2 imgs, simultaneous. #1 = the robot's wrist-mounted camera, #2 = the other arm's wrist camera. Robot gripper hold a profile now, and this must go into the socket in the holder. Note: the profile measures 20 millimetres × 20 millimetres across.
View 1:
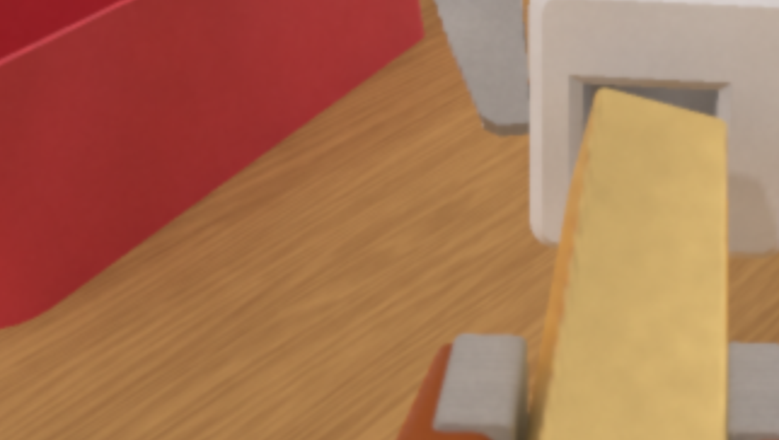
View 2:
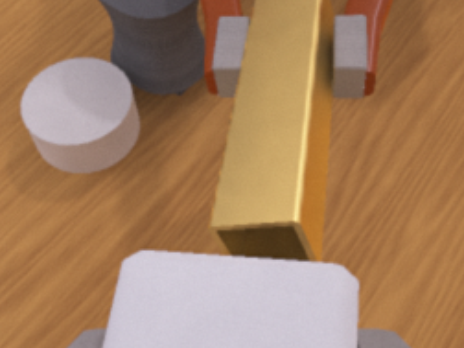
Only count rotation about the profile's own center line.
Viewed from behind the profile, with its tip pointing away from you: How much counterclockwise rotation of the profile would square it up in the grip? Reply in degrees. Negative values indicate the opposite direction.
13.3
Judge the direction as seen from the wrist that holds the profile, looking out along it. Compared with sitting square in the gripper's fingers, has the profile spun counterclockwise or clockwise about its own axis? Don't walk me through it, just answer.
Clockwise
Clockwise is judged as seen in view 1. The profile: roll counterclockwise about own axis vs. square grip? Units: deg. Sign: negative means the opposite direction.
-13.3
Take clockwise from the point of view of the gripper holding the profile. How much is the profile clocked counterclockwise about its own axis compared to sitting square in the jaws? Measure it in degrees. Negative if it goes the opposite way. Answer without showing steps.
-13.3
